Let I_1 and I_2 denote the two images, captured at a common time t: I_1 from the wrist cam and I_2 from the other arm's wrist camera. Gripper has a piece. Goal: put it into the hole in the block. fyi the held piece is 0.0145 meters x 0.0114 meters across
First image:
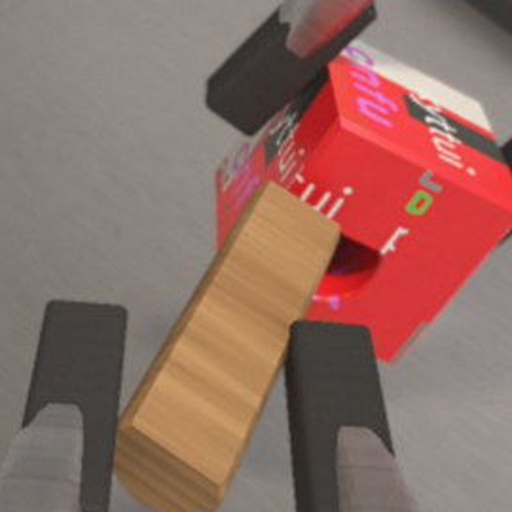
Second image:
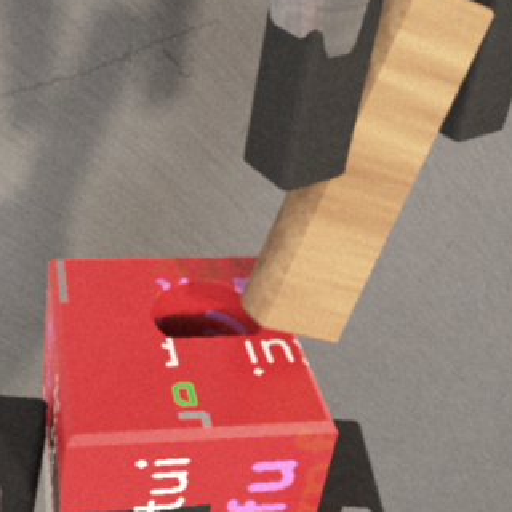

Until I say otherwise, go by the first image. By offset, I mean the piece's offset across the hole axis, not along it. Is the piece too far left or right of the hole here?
left
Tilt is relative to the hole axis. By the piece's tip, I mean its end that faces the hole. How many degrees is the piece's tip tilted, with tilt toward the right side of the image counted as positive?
21.0°
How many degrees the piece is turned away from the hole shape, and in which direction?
4.4° counterclockwise
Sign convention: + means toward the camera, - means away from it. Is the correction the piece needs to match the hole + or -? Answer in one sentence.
The correction is -.
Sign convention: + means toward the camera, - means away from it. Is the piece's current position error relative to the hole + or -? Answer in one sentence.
The error is +.
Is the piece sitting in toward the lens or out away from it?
in
